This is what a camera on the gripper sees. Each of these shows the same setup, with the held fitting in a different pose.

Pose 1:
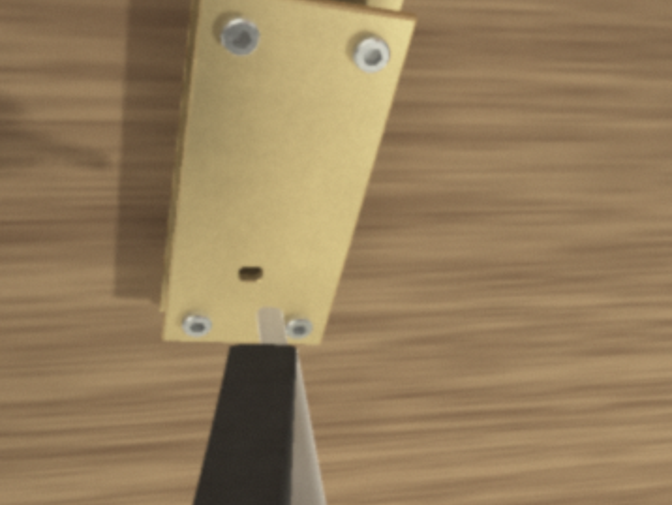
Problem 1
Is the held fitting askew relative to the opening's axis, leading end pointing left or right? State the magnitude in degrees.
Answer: 1° right
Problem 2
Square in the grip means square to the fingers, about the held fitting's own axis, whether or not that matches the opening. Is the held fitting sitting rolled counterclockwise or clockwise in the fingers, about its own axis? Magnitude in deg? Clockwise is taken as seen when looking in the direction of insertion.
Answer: 15° clockwise
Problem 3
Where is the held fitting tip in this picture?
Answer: (269, 313)
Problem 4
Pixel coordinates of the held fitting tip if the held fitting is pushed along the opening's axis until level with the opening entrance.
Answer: (254, 239)
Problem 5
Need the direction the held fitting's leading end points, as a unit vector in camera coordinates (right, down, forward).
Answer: [-0.19, -0.74, 0.65]
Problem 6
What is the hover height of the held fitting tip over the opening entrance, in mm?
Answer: 17.4

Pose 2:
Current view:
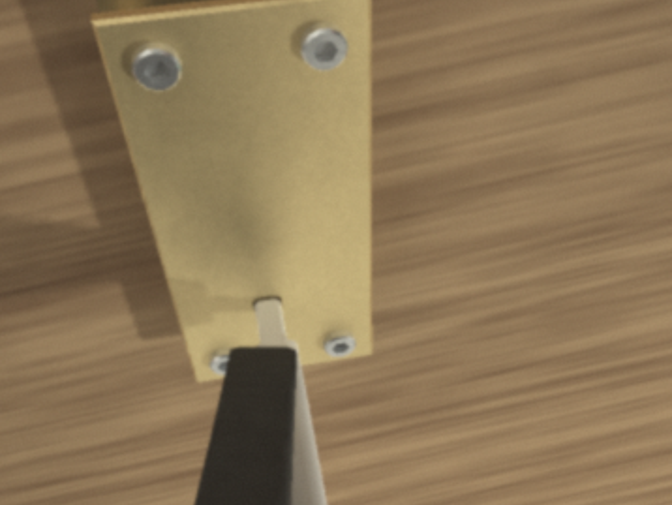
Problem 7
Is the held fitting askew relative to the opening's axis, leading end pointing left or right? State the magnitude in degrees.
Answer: 0°
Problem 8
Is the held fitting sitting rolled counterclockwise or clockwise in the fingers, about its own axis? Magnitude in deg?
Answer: 0°
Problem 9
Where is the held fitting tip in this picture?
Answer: (267, 306)
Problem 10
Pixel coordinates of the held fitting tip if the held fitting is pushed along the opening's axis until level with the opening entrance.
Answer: (267, 304)
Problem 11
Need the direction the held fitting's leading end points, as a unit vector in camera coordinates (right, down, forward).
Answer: [-0.19, -0.79, 0.58]
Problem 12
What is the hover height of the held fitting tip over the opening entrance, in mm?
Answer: 0.4

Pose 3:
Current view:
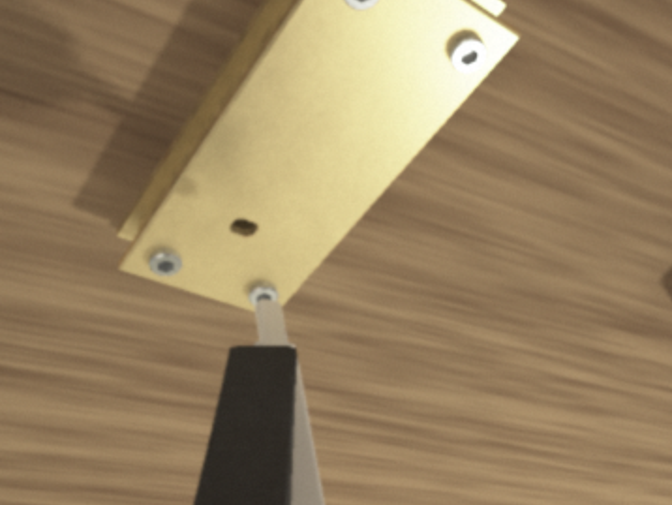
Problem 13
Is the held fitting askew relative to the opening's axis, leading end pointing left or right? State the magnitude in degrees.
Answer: 0°
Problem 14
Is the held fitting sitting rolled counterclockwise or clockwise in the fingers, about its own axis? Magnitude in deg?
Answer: 26° clockwise
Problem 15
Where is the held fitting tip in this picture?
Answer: (267, 306)
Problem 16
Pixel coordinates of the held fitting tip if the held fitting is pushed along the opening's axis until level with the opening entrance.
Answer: (255, 231)
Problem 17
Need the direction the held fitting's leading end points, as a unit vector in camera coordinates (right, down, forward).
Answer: [-0.19, -0.79, 0.58]
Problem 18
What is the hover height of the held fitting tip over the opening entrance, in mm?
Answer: 15.7
